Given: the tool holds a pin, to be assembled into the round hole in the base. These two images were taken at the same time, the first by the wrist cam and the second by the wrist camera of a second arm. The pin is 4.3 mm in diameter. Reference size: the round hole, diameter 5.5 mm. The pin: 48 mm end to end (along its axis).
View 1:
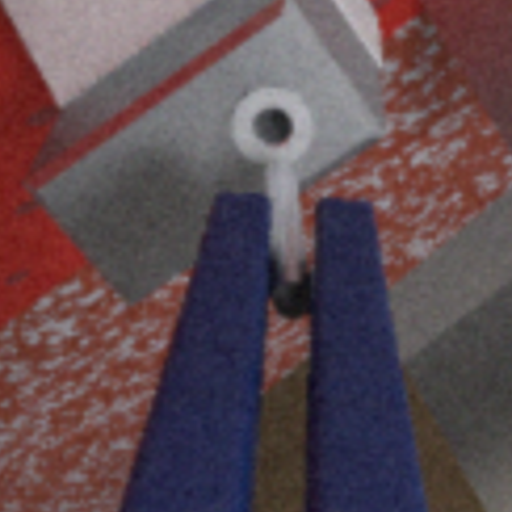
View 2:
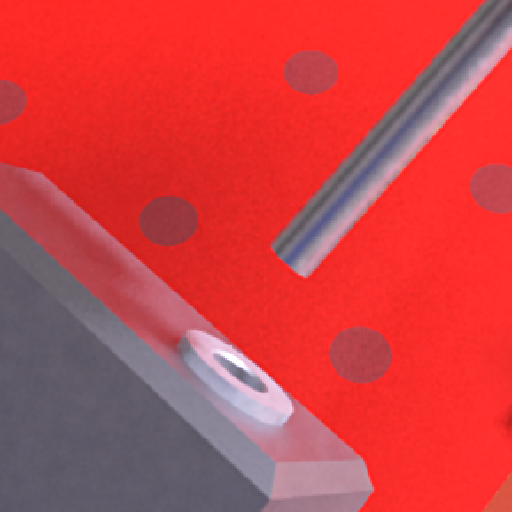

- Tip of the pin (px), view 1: (279, 176)
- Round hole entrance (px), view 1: (272, 127)
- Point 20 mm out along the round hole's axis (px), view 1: (267, 176)
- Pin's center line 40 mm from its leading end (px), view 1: (289, 274)
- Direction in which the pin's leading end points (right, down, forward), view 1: [-0.10, -0.44, 0.90]
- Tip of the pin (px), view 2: (288, 260)
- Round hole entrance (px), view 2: (239, 370)
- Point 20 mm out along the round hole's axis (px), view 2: (374, 183)
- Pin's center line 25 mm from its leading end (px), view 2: (485, 37)
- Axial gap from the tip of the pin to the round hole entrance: 11 mm
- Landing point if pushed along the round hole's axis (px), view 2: (215, 362)
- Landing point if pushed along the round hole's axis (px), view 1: (281, 150)
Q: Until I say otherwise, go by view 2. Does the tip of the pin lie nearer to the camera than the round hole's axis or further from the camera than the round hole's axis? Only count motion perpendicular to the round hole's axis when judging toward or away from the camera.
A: Nearer
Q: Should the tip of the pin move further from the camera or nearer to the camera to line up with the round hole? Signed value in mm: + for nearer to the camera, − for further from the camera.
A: -3
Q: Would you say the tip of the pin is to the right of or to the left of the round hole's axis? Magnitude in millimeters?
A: Left, 2 mm
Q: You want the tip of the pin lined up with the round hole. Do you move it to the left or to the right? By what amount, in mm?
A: Right, 2 mm
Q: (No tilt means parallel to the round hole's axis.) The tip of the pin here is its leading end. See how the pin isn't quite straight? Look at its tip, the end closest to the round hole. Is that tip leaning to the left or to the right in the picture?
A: Left
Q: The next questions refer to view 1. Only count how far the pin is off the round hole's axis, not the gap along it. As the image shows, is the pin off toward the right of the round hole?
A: Yes
